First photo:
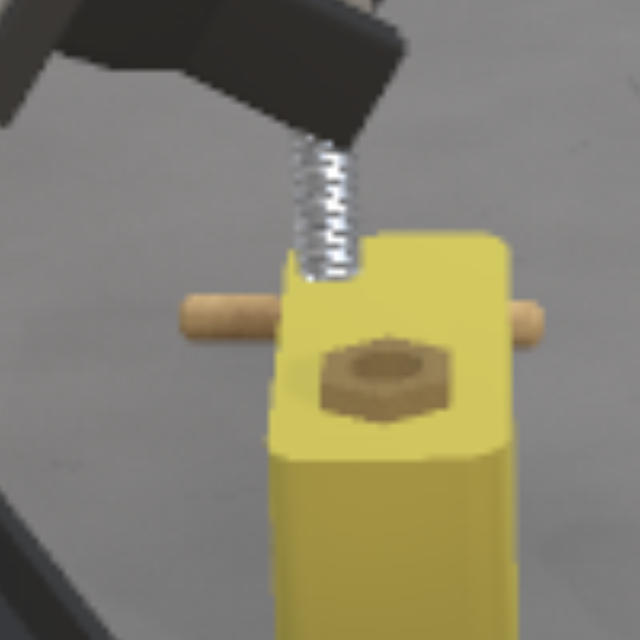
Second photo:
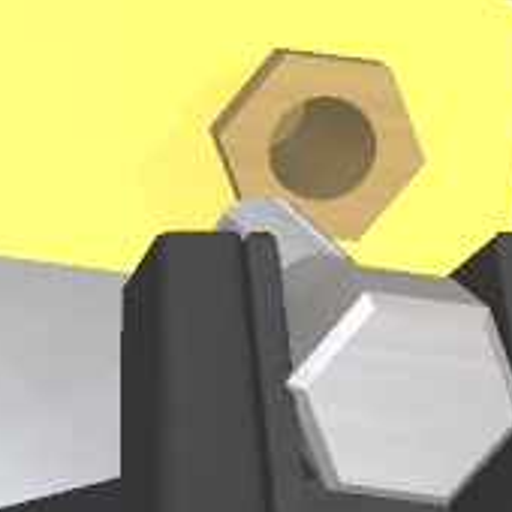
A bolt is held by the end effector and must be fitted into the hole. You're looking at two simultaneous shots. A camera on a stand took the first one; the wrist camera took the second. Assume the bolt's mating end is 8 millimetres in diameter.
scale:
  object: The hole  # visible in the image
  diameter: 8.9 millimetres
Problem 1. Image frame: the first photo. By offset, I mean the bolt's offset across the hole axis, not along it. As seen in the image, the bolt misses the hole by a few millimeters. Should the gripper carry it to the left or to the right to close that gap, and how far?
To the right, 6.2 mm
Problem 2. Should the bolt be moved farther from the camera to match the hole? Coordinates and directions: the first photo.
No
